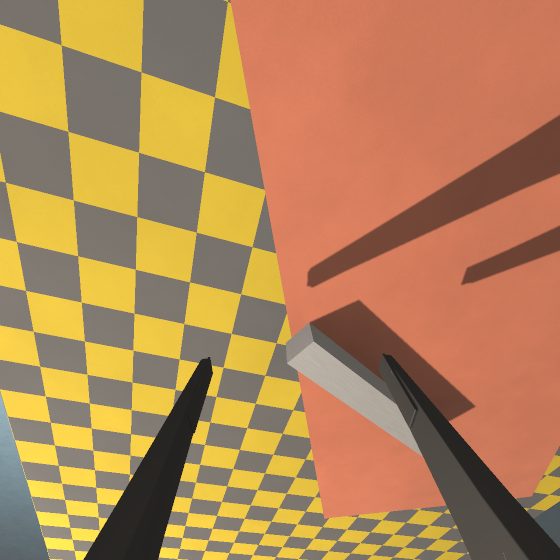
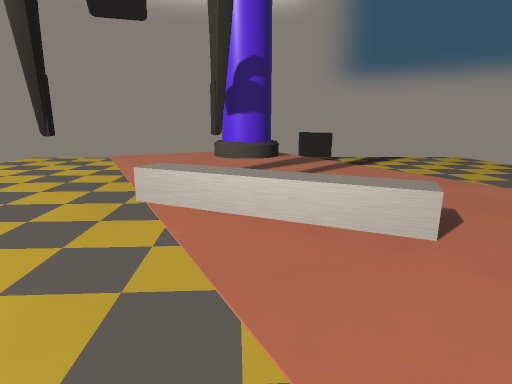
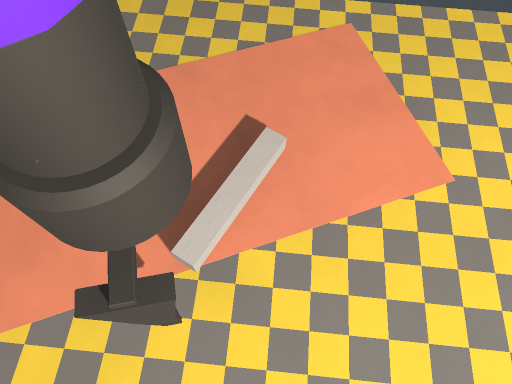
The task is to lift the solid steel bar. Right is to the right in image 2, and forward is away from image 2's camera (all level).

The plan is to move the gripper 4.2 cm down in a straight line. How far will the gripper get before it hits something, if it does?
About 3.8 cm
